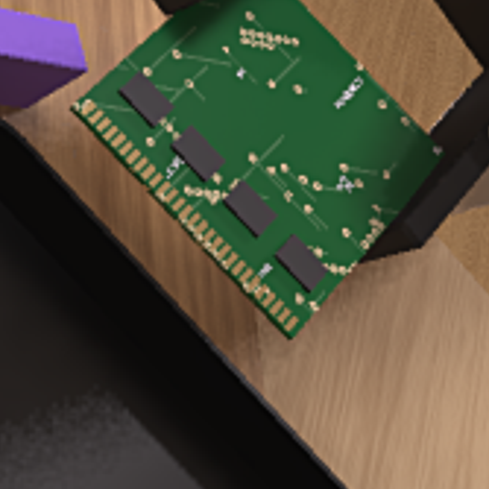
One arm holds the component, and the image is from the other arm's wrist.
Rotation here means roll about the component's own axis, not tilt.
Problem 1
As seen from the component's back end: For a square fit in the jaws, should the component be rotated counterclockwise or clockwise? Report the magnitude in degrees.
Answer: Counterclockwise, 12 degrees
